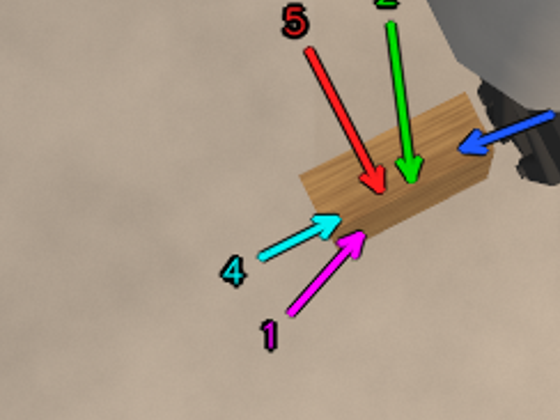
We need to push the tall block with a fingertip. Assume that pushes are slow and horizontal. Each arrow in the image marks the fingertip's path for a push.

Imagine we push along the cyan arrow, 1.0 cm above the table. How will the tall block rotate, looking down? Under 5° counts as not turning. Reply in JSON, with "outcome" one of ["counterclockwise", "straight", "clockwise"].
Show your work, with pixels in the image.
The push goes from [262, 256] to [336, 219].
In the image, it goes mostly right.
The center of mass is at [398, 177]. Projected to the push's height, it's at [400, 186].
The push's line passes through the center of mass.
Pushing right, through the center of mass, slides it with almost no turn.
Answer: {"outcome": "straight"}
